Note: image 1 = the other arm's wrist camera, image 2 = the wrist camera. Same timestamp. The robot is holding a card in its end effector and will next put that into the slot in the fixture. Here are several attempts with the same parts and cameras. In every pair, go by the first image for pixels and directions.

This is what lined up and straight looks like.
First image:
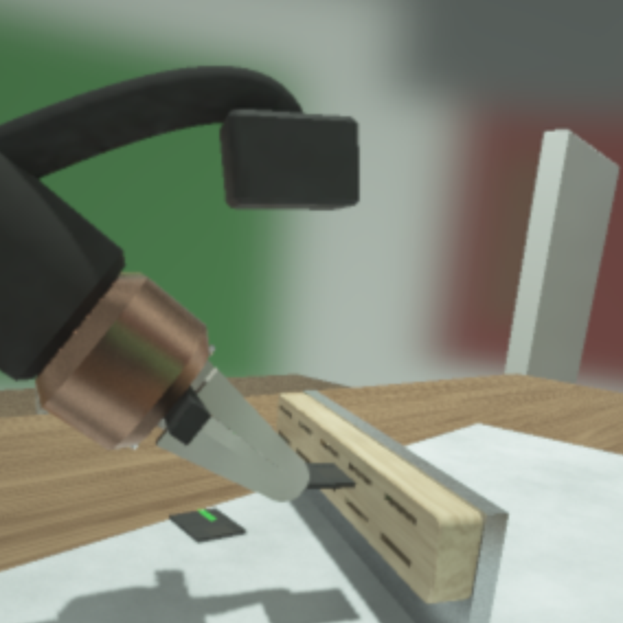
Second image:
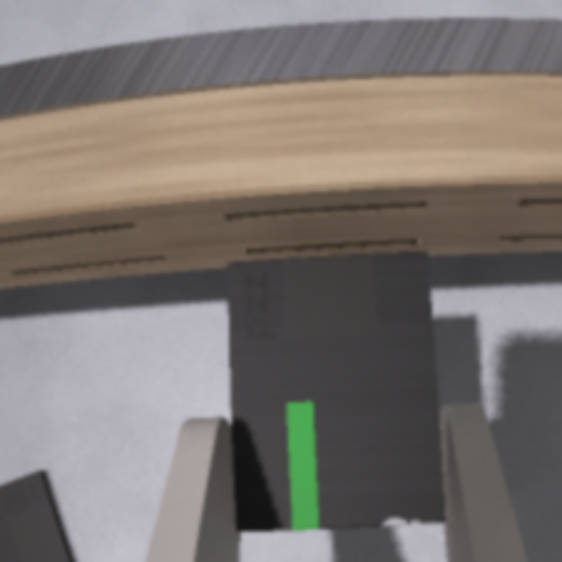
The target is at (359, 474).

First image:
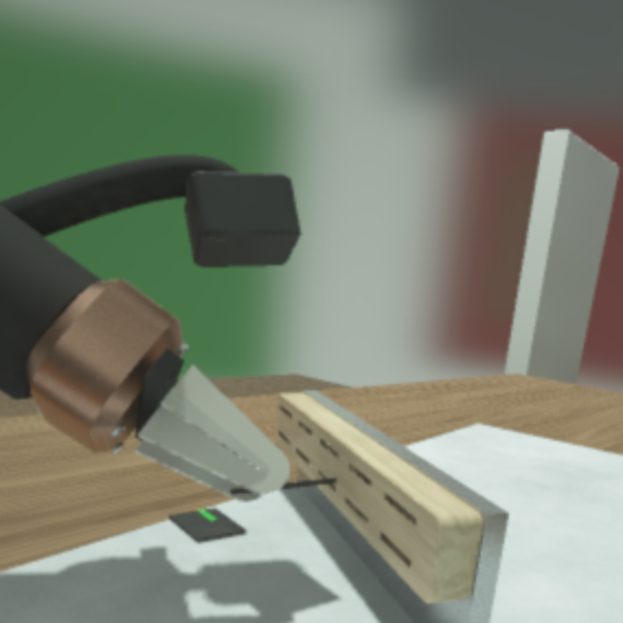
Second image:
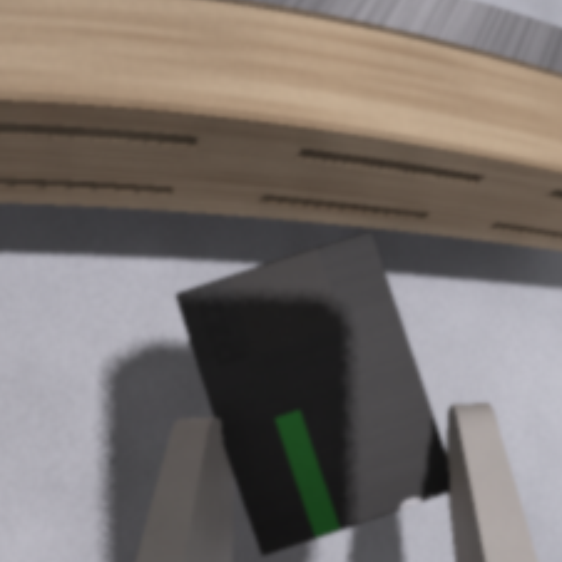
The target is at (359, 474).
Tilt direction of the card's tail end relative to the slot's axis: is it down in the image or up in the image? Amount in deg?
Down, 4°

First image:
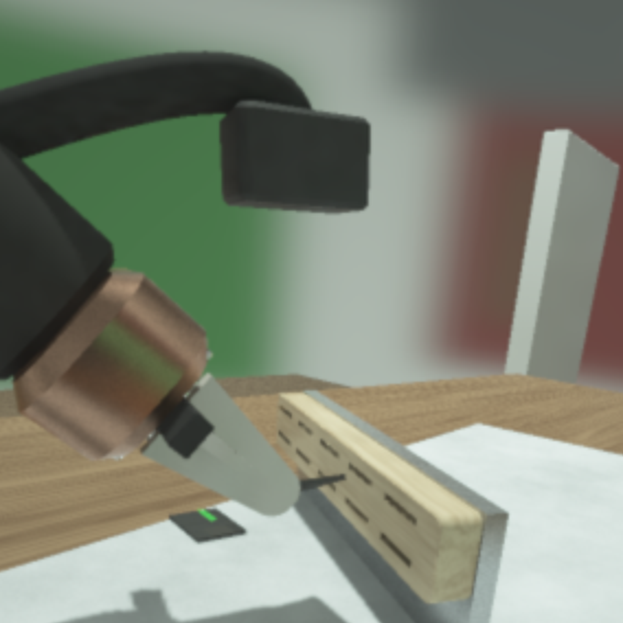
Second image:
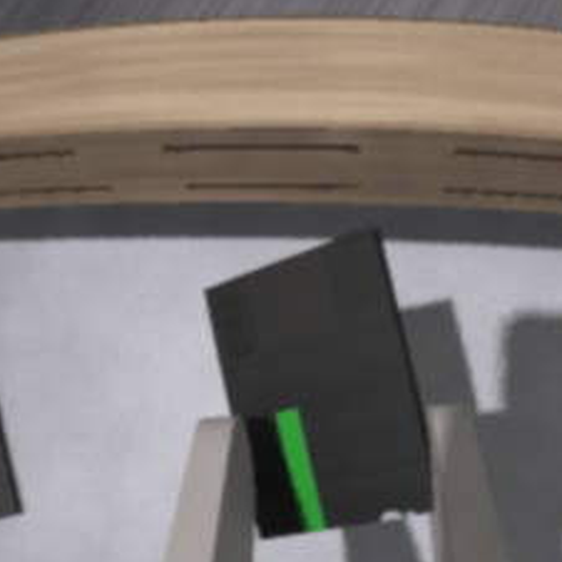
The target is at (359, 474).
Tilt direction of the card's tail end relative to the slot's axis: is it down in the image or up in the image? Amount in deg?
Down, 6°

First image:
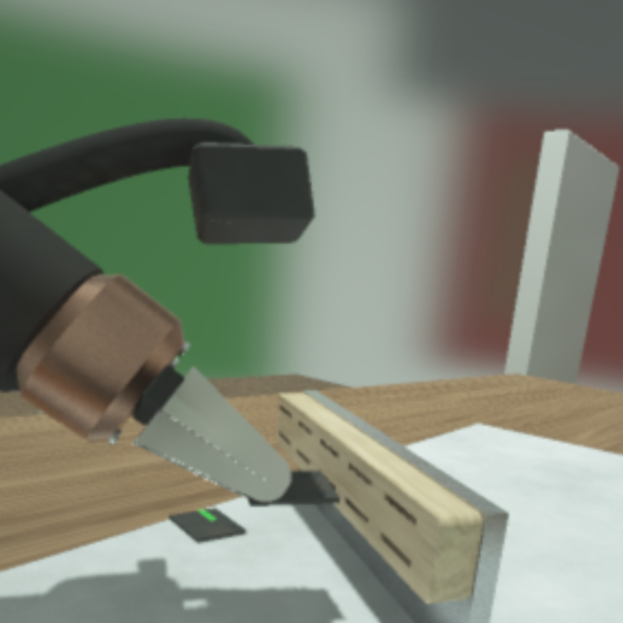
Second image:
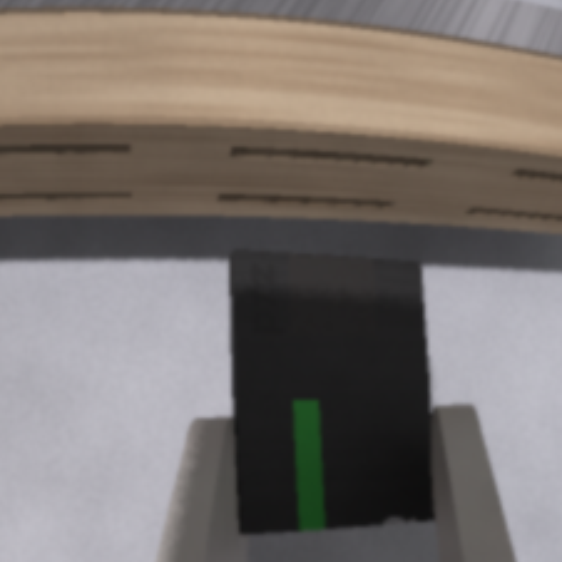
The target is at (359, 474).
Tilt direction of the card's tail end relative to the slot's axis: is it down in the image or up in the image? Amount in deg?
0°
